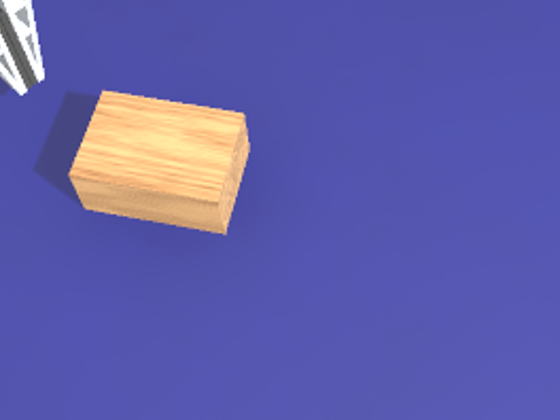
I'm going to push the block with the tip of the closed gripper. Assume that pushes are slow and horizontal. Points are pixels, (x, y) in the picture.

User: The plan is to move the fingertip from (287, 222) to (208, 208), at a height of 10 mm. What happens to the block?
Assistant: It slides, and turns clockwise by about 15° (seen from above).
